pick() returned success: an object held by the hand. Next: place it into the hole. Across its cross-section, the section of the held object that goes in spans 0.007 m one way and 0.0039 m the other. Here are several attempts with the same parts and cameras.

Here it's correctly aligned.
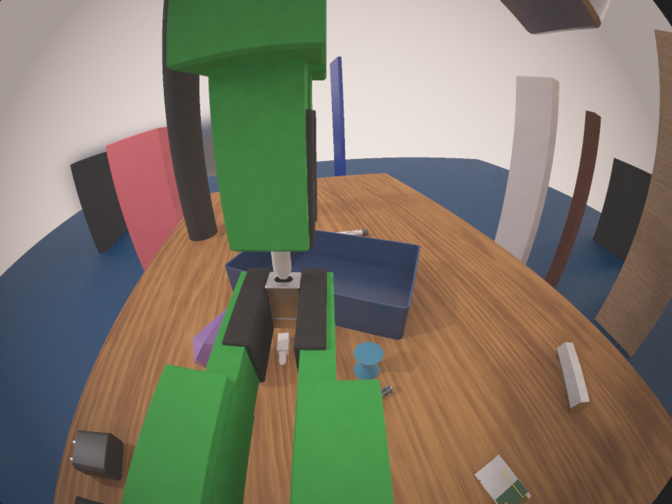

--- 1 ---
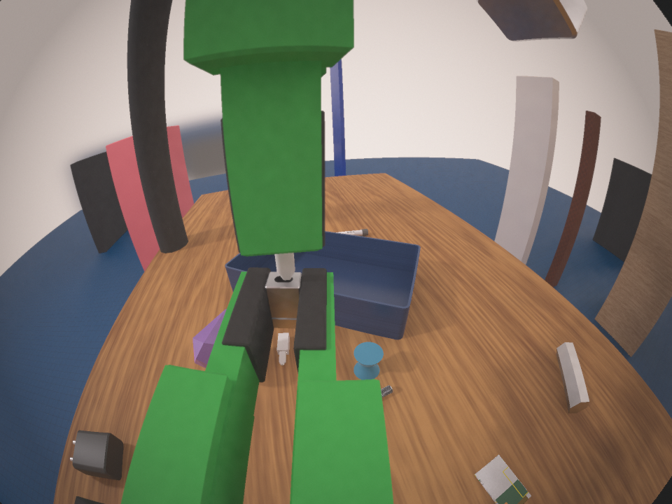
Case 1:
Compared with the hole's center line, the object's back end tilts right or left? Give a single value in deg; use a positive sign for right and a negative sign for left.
0
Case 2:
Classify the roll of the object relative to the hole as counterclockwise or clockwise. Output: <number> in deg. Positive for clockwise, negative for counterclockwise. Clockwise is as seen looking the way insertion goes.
-5
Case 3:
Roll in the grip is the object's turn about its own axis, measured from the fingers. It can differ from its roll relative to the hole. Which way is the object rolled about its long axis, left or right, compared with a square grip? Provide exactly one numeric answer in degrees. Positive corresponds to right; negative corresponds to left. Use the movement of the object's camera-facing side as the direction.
-4
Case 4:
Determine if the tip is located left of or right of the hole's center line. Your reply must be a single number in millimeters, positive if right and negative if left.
1.3
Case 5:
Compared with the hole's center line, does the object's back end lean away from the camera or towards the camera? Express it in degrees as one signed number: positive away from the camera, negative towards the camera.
-1
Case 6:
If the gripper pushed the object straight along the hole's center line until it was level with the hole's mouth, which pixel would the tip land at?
[286, 279]

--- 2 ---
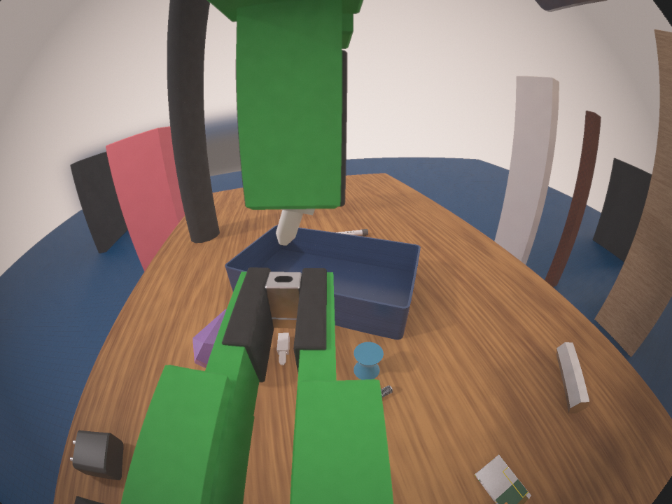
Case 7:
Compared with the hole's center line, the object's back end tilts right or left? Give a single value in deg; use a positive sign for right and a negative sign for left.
18
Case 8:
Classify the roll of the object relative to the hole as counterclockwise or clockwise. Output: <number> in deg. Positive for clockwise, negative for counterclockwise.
-15
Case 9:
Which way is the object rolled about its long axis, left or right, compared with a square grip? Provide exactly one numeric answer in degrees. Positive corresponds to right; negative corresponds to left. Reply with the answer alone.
16
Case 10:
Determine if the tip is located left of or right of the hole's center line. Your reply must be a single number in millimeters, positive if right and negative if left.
1.2
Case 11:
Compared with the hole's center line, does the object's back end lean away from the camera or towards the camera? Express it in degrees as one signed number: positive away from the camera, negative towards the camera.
-8
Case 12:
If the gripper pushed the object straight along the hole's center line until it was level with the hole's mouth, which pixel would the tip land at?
[286, 280]

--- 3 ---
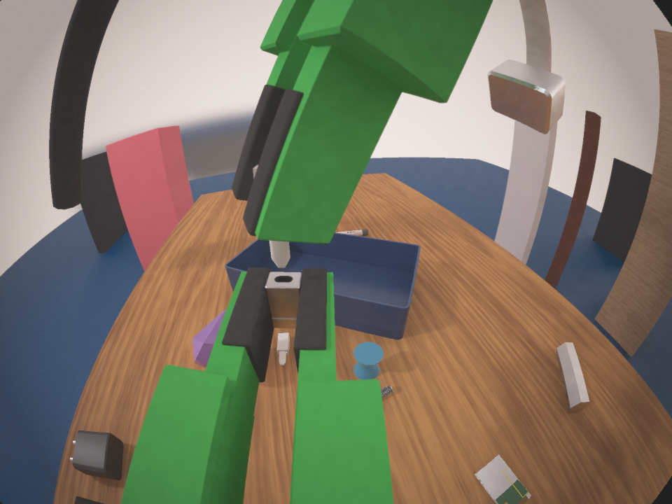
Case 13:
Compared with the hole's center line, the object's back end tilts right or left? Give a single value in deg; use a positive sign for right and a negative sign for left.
0
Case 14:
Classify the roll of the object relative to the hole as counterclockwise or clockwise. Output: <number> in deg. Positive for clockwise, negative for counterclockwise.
0
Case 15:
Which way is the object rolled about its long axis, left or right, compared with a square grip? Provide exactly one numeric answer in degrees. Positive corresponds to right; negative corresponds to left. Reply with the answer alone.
-27
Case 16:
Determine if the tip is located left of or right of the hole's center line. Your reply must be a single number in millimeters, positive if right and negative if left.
-0.1
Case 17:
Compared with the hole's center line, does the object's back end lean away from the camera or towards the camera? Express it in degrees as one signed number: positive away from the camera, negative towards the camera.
0
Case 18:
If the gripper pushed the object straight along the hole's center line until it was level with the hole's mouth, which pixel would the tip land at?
[283, 279]

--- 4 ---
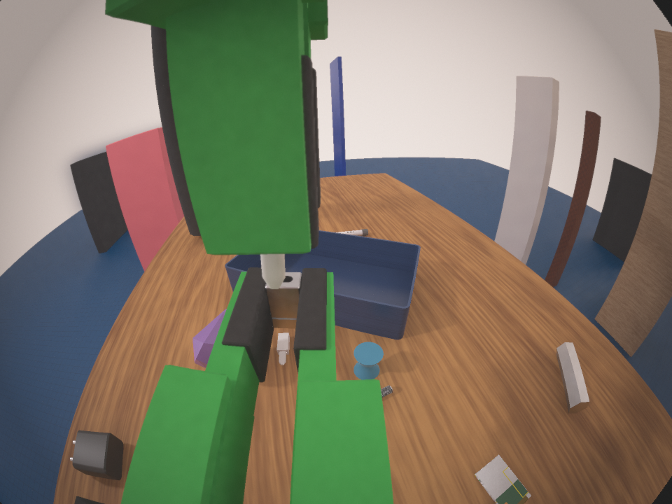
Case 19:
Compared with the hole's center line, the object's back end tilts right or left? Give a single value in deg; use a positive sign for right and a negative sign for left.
4
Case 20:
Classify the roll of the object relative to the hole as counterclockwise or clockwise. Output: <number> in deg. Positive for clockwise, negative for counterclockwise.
1
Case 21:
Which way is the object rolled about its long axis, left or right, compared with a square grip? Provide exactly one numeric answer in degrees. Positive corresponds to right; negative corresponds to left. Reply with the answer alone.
-1
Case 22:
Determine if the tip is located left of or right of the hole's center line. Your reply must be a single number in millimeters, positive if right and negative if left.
-3.5
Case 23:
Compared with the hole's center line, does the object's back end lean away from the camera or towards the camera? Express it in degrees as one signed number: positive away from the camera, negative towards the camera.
5
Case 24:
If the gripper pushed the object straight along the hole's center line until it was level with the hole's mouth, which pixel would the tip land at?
[278, 313]
